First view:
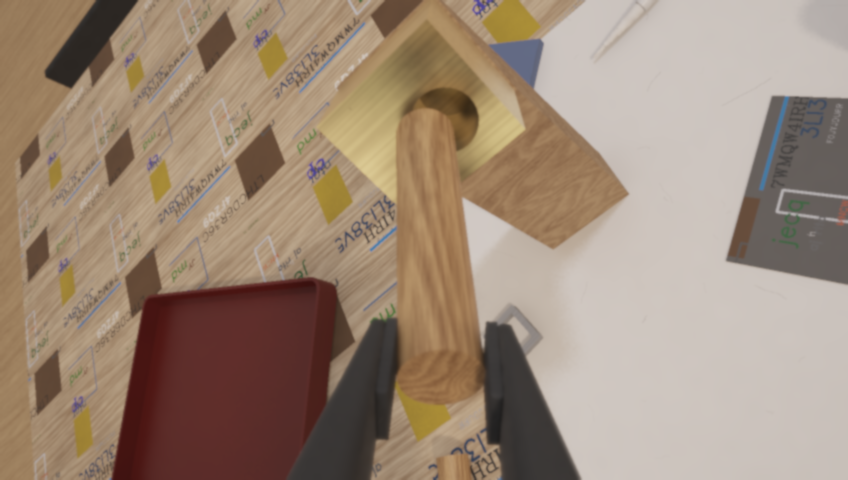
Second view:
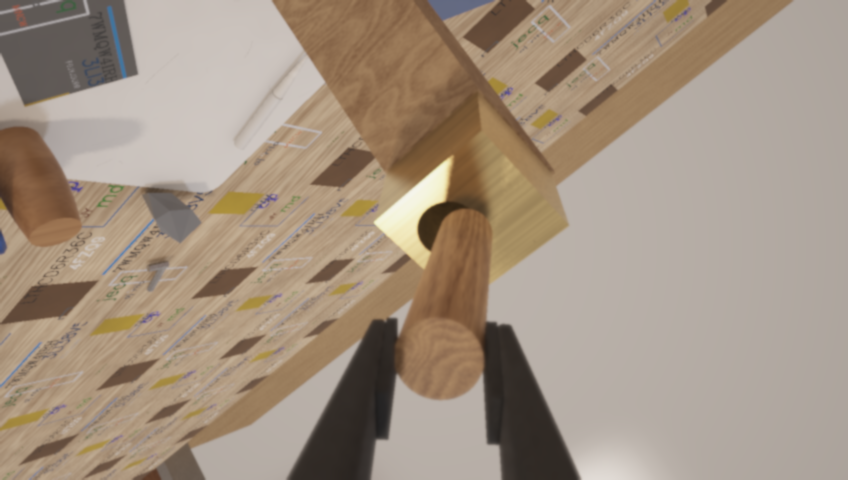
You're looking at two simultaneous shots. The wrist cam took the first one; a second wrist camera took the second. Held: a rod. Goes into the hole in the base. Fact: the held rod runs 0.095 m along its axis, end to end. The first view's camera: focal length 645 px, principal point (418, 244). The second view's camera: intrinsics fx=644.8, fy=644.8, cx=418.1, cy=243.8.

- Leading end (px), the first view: (424, 134)
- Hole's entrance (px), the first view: (444, 121)
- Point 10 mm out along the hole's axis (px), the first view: (444, 131)
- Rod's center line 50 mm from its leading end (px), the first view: (431, 236)
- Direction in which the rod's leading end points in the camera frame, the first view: [-0.03, -0.65, 0.76]
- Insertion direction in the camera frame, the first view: [0.05, -0.48, 0.88]
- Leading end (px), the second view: (465, 234)
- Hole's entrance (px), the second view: (448, 229)
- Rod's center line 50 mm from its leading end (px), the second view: (454, 284)
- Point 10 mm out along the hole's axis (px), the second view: (447, 243)
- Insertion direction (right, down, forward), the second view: [0.05, -0.48, 0.88]
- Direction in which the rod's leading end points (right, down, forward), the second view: [0.13, -0.28, 0.95]
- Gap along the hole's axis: 7.2 mm
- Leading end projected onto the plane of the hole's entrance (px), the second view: (465, 225)
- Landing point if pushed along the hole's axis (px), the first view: (425, 126)
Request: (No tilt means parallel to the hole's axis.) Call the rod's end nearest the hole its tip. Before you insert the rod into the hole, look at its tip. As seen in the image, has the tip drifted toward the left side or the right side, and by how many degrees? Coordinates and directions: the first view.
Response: The left side, 5 degrees
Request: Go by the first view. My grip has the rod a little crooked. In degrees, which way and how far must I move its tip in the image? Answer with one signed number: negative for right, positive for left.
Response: -5°
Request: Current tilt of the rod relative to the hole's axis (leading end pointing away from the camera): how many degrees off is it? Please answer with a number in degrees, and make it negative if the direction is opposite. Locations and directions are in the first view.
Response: -12
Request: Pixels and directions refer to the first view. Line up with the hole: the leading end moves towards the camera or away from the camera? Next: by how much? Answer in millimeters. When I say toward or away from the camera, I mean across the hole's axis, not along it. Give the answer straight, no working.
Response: Towards, 2.4 mm
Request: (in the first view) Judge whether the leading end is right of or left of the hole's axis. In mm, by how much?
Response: Left, 6.0 mm
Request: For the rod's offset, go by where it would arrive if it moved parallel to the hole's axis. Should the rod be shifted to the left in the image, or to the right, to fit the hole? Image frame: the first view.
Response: It should be shifted to the right.
